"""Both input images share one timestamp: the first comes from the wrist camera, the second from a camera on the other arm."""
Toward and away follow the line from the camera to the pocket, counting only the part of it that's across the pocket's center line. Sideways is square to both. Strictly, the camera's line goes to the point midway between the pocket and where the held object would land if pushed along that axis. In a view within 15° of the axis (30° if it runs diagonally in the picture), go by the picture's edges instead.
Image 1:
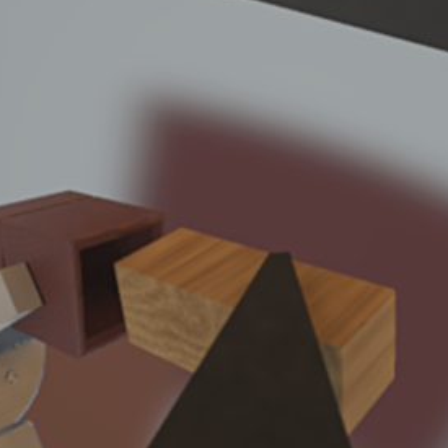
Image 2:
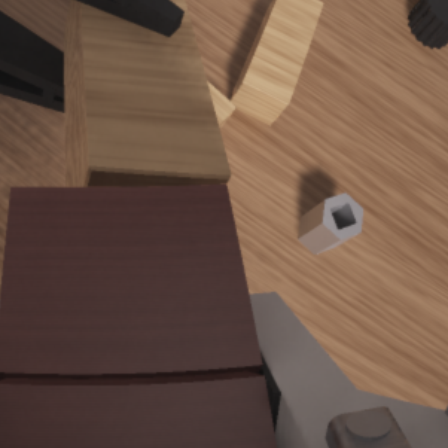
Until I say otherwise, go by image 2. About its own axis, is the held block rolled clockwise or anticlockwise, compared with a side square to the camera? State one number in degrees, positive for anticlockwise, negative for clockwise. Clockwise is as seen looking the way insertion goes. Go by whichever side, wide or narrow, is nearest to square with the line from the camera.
17.5
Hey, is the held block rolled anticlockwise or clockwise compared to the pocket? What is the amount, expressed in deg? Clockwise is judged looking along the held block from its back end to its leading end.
9.4° anticlockwise
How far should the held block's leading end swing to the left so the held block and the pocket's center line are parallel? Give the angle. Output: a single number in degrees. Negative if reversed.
1.4
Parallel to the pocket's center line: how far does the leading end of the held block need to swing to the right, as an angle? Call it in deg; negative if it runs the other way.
-1.4
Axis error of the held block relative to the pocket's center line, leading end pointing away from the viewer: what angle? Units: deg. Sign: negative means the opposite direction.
1.2
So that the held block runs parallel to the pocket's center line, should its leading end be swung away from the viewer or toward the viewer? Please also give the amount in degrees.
1.2° toward
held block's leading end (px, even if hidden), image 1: [154, 282]
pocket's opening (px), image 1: [125, 282]
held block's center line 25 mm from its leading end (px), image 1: [225, 309]
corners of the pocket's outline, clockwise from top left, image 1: [84, 251], [157, 227], [159, 308], [90, 342]
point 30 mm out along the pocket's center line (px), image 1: [211, 312]
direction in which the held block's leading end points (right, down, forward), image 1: [-0.80, -0.17, 0.57]
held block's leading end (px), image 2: [145, 217]
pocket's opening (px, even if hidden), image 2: [115, 247]
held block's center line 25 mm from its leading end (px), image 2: [132, 114]
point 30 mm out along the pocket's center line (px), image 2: [109, 120]
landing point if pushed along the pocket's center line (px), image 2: [147, 245]
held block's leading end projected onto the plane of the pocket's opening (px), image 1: [139, 277]
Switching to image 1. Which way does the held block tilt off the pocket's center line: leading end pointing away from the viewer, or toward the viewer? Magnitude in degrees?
0.7° away
